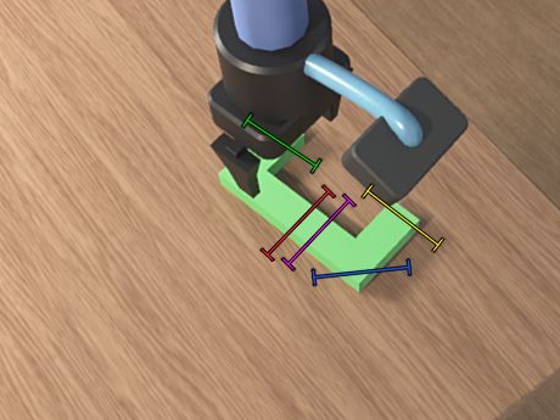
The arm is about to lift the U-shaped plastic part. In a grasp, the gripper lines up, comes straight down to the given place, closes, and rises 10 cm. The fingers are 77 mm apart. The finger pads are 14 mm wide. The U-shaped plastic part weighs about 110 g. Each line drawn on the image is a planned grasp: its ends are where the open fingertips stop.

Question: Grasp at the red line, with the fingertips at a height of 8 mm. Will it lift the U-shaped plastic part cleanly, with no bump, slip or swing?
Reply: Yes.
